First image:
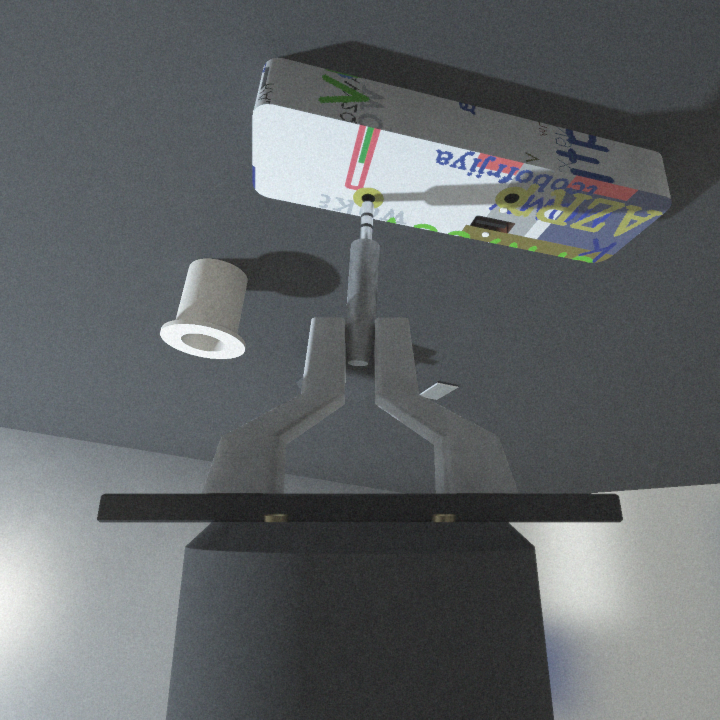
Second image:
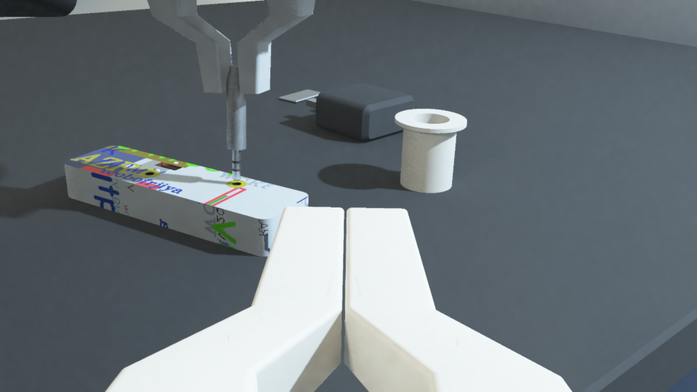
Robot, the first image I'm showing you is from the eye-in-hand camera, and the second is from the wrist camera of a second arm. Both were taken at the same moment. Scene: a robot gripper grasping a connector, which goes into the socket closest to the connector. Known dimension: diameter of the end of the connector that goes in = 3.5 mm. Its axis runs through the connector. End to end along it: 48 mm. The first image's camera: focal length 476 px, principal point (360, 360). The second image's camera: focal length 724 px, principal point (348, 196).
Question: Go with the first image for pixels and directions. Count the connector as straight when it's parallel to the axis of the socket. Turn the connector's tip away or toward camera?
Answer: away
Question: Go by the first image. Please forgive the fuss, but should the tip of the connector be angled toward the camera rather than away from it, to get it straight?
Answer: No
